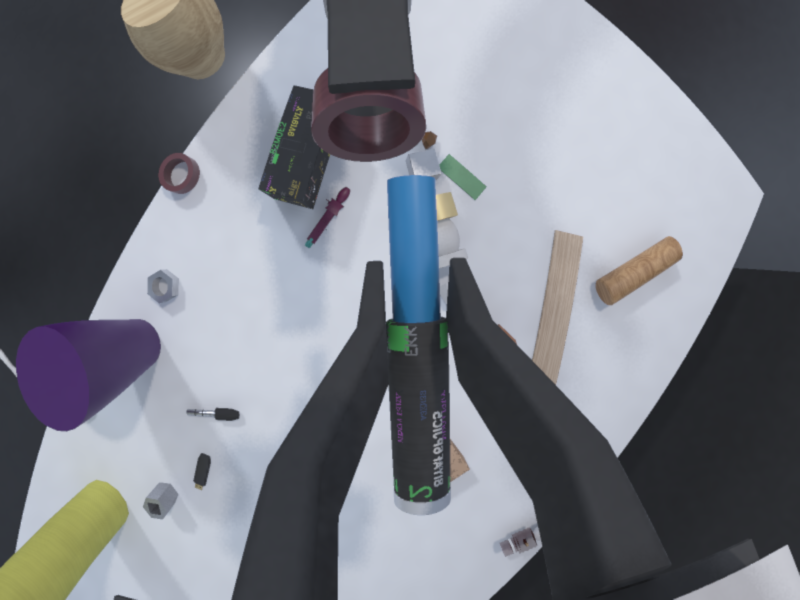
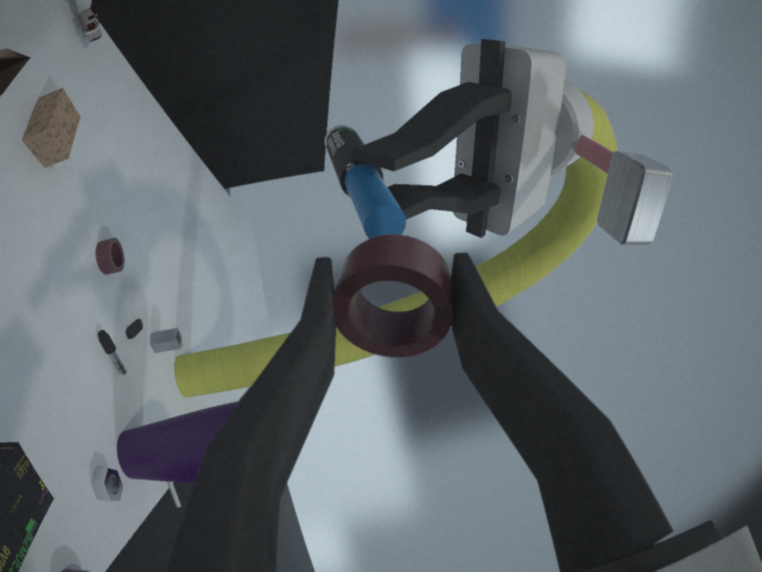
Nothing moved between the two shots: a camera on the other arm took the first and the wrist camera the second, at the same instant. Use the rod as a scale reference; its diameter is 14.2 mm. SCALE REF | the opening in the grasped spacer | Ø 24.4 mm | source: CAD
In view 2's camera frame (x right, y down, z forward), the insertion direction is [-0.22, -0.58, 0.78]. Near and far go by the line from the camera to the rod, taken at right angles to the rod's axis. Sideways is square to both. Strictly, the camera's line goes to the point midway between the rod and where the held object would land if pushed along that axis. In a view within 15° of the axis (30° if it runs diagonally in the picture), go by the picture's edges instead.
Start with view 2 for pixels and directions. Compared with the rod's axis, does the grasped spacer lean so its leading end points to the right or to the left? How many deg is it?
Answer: right, 18 degrees

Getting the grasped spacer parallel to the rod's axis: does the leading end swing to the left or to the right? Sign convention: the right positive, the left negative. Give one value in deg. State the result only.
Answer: -18

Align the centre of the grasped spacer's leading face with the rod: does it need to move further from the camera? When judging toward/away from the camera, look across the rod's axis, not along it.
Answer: no

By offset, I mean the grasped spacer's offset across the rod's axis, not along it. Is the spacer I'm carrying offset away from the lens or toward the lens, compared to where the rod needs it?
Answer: It's offset away from the lens.
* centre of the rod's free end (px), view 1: (411, 180)
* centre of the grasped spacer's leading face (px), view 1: (369, 131)
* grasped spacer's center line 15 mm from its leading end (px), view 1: (367, 95)
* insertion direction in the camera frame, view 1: [0.04, 1.00, 0.09]
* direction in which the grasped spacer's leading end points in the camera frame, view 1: [0.07, 0.97, -0.25]
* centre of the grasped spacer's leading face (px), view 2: (395, 281)
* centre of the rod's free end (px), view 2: (385, 225)
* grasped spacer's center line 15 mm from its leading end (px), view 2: (391, 313)
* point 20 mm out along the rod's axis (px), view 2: (401, 257)
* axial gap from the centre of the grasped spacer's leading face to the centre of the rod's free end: 15 mm
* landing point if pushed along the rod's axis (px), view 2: (384, 255)
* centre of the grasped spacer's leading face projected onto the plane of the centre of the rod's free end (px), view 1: (370, 181)
